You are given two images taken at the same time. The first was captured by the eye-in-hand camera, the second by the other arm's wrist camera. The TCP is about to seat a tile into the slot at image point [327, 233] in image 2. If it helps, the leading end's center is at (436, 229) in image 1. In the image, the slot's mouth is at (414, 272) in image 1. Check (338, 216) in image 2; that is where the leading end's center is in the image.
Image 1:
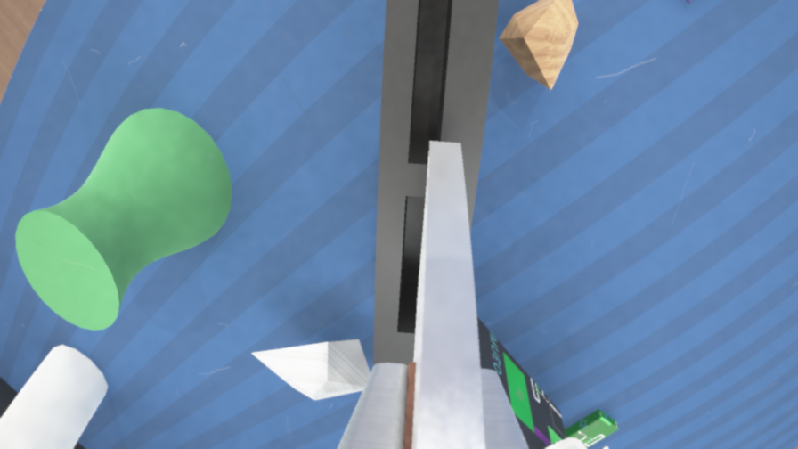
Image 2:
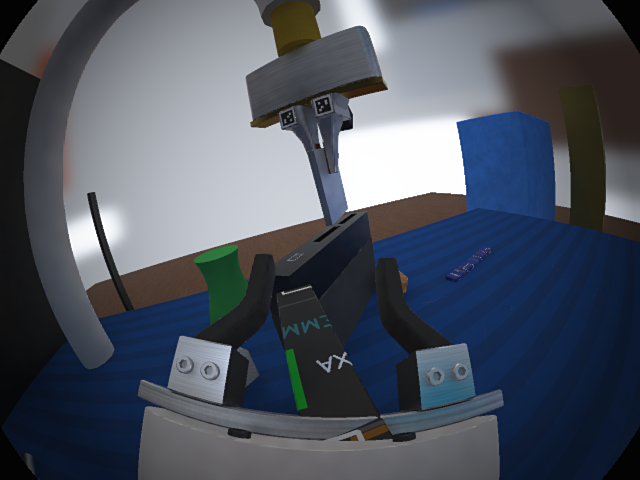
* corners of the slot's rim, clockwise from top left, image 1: (405, 195), (435, 197), (421, 334), (397, 332)
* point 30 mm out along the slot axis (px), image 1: (409, 351)
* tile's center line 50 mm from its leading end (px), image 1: (433, 427)
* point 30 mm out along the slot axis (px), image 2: (321, 199)
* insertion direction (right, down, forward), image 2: [0.20, 0.94, 0.27]
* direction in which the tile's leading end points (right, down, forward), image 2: [0.25, 0.90, 0.36]
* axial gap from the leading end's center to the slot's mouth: 9.9 mm
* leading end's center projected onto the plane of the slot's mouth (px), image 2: (340, 226)
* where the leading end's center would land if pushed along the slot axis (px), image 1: (436, 209)
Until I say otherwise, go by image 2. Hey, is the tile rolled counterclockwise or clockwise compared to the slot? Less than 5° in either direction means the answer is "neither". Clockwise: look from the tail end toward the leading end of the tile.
neither
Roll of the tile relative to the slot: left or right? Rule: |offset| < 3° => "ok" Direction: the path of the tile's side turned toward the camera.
ok
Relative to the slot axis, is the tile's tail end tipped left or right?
left
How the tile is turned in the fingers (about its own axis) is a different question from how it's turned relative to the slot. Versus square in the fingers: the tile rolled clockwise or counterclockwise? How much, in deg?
counterclockwise, 1°
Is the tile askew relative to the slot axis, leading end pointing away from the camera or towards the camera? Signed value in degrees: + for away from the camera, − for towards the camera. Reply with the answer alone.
6
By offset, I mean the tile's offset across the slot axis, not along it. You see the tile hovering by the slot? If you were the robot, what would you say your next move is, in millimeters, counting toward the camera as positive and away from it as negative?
+15.4 mm
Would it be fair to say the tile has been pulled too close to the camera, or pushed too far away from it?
pushed
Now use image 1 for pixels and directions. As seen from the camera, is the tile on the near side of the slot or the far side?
near
